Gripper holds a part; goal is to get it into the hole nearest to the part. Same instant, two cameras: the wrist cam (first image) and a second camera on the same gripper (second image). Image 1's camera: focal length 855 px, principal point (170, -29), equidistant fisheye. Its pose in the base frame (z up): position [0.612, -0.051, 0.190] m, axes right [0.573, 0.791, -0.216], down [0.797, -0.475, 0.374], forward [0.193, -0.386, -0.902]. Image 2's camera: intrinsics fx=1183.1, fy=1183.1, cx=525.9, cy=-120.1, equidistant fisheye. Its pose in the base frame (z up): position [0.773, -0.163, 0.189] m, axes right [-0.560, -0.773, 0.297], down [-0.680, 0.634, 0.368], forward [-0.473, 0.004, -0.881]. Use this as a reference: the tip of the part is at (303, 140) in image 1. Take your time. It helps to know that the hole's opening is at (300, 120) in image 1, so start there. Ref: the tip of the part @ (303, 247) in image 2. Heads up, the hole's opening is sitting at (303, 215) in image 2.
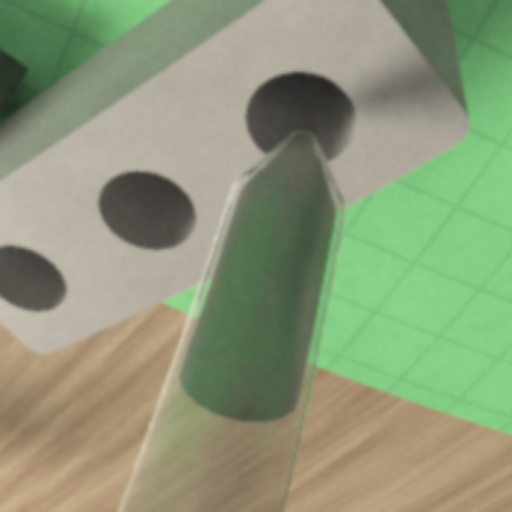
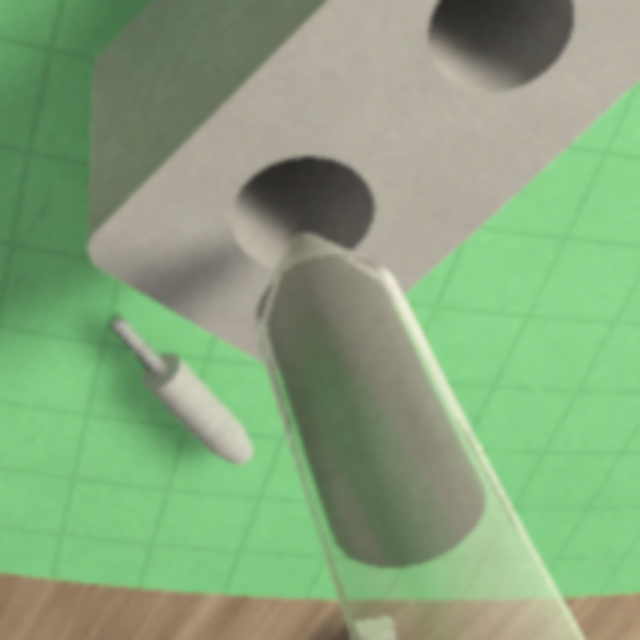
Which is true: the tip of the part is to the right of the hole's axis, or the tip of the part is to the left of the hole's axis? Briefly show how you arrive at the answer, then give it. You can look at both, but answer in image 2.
Tip at (303, 247), hole at (303, 215)
Gap along the axis ≈ 6.9 mm
Pushed straight in, it lands at (296, 217)
Its miss has a component of 7.6 px to the left
Scale that way ≈ 6.78 px/mm
Offset = 7.6 / 6.78 = 1.1 mm
So: Left

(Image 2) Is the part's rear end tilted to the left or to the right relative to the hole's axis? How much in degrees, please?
Right, 4 degrees

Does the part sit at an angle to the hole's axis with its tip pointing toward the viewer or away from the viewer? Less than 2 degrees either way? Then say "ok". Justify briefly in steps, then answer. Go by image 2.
Tip at (303, 247)
50 mm back along its center line: (396, 482)
If it were straight, that would be at (373, 523)
The difference has a component of 30.7 px toward the viewer
At about 5.4 px/mm, that's 30.7 / 5.4 = 5.7 mm
Its rear end leans asin(5.7 / 50) = 7° that way, so its tip points away from the viewer
So: Away
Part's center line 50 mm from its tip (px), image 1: (246, 360)
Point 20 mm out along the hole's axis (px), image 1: (290, 182)
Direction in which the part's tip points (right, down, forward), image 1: [0.27, -0.48, 0.84]
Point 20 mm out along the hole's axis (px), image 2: (325, 305)
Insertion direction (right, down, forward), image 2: [-0.30, -0.37, 0.88]
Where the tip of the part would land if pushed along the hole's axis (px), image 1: (306, 120)

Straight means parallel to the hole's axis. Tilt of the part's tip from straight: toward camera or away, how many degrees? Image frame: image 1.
Toward, 7°
